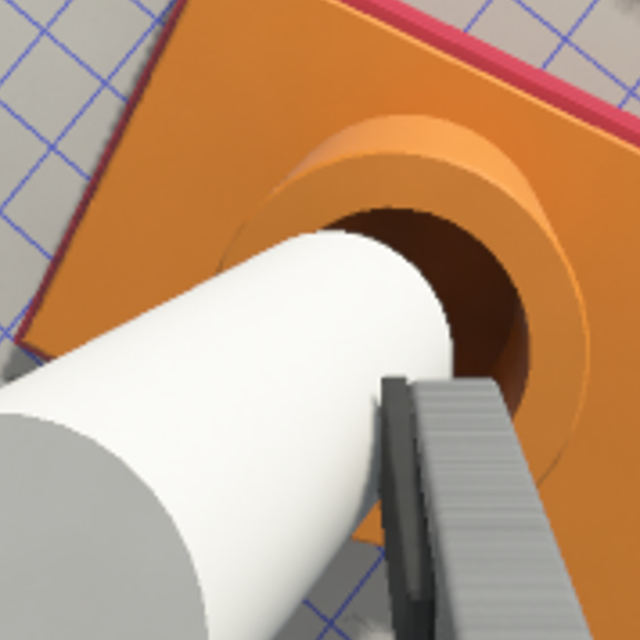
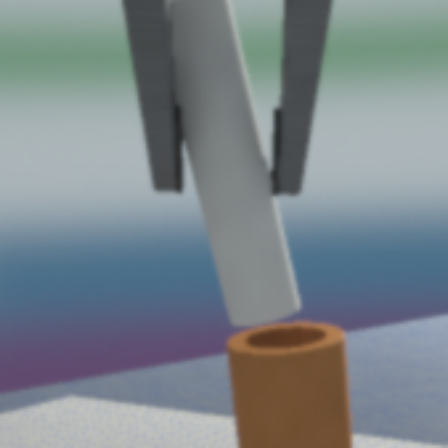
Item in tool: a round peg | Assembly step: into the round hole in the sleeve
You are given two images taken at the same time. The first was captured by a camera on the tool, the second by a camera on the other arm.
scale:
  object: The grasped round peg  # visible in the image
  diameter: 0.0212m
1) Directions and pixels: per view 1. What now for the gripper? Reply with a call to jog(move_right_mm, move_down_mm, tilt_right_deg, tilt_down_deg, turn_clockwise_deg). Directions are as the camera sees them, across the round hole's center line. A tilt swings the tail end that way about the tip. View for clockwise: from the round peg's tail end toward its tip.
jog(5.2, 0.3, 8, -1, 0)
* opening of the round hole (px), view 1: [394, 345]
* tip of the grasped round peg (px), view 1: [333, 353]
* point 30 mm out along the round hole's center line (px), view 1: [385, 402]
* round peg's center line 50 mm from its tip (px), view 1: [192, 472]
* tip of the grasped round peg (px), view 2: [265, 314]
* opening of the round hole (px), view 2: [285, 337]
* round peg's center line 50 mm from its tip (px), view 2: [223, 142]
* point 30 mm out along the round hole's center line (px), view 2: [276, 236]
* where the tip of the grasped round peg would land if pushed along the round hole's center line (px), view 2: [267, 338]
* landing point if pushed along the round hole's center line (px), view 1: [337, 341]
